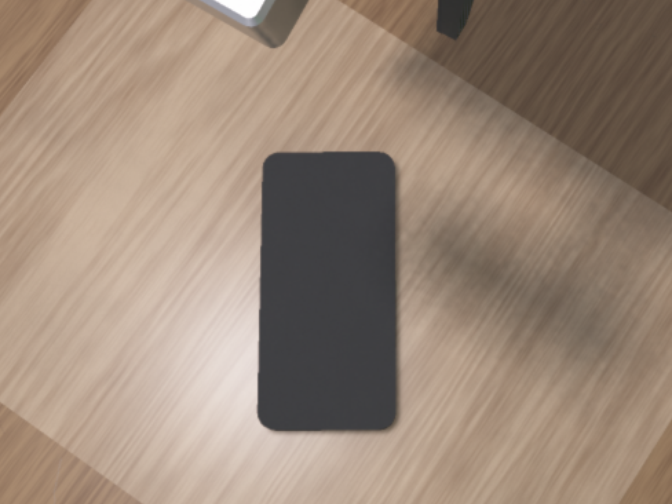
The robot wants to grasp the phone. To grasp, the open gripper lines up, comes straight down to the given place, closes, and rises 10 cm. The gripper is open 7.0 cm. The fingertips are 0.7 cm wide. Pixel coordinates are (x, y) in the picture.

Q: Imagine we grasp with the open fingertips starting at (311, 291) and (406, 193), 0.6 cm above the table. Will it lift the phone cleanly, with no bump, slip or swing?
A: No
